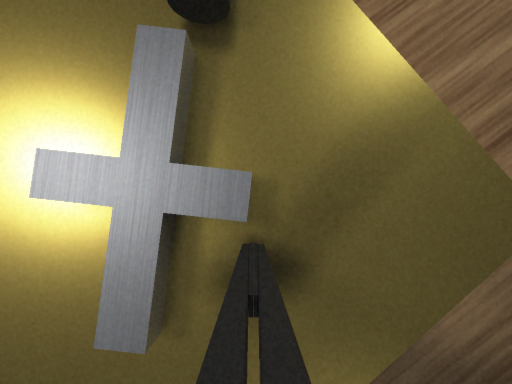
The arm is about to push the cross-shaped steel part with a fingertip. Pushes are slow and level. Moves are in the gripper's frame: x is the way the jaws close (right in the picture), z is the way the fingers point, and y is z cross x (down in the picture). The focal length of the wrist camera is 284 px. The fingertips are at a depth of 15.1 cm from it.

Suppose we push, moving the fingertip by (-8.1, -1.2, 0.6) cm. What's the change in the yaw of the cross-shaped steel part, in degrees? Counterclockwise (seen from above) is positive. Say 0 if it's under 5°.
-25

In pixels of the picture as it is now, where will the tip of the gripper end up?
(100, 228)

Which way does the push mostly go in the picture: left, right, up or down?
left
